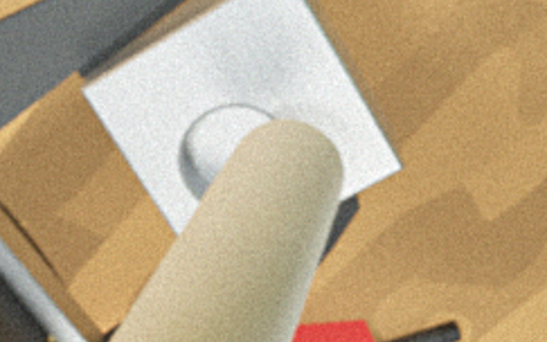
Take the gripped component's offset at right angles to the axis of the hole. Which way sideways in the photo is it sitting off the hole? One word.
right
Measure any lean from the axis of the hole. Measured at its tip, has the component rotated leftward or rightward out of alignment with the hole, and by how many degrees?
Rightward, 9°
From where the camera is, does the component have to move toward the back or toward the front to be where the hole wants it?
back
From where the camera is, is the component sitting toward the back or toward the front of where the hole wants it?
front
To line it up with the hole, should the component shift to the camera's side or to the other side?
the other side
